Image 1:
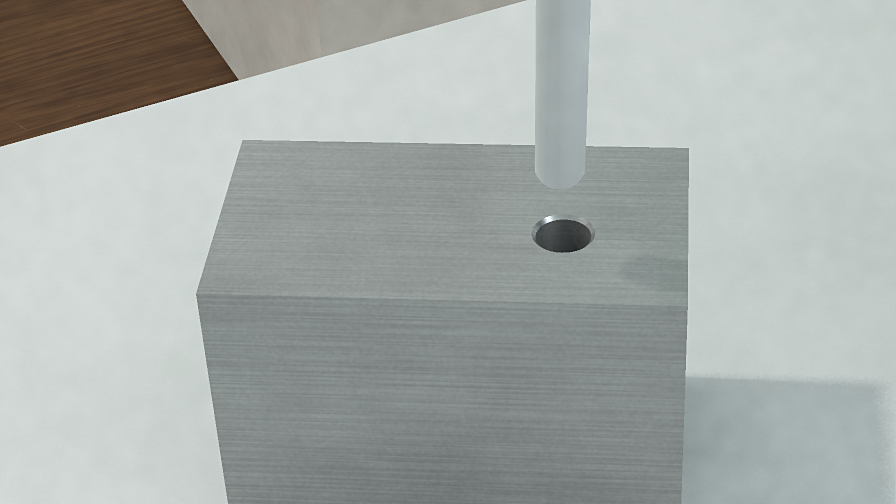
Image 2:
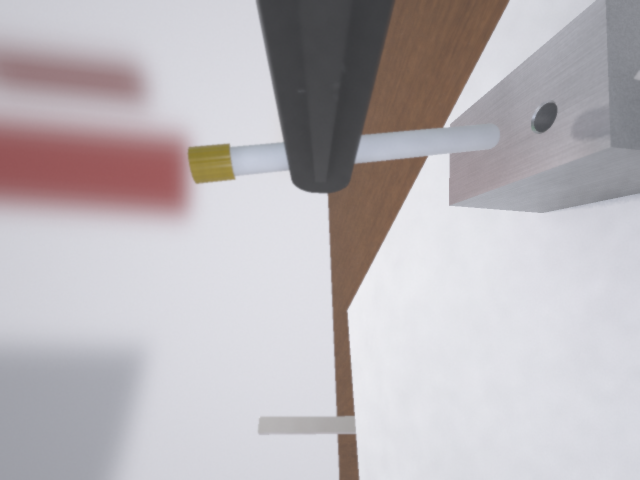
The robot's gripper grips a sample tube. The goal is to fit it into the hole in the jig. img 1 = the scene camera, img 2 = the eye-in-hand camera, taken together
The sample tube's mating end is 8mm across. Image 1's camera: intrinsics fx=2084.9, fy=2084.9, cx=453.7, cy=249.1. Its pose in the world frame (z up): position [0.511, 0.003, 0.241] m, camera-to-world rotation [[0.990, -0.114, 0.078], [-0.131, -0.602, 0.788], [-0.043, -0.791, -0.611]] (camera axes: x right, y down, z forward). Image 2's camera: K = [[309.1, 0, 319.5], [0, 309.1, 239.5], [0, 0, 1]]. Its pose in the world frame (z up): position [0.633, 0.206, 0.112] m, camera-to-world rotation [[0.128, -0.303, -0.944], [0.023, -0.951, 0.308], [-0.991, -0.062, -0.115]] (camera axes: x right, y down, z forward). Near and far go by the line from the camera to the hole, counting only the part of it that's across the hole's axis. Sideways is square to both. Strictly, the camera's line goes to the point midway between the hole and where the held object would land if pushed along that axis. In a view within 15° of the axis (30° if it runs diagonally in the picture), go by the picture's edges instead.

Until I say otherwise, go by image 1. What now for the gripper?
Swing the sample tube's rear end 12° farther from the camera, pivoting on its tip. Move the sample tube 9 mm farther from the camera. Then slide it straight in.
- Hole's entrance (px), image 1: (563, 233)
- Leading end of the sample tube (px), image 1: (559, 172)
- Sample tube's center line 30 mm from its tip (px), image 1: (562, 35)
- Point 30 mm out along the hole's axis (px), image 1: (561, 83)
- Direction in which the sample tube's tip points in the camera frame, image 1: [0.02, 0.65, 0.76]
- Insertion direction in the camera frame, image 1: [0.04, 0.79, 0.61]
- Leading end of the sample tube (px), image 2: (491, 136)
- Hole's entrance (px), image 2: (543, 117)
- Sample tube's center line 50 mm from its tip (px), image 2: (344, 150)
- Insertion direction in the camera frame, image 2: [0.99, 0.06, 0.11]
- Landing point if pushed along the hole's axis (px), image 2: (544, 141)
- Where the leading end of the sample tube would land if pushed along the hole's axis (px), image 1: (561, 264)
